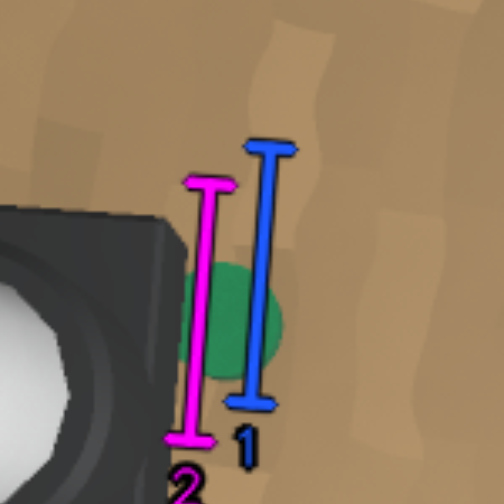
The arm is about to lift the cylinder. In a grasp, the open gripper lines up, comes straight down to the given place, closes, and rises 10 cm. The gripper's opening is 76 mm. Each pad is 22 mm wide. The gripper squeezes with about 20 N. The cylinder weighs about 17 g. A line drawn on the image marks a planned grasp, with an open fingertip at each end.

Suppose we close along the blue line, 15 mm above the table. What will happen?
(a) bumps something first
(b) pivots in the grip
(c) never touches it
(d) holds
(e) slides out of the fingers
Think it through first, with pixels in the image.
Open fingertips: (250, 403) and (270, 147)
Way in: clear.
The fingers overlap it by 7 mm from their tips.
Width at the pads: 32 mm
Once gripped, the pads press on it head-on.
Weight: about 17 g
Center of mass: (225, 322), 8 mm horizontally from the middle of where it's gripped
The pads can hold that.
Answer: d
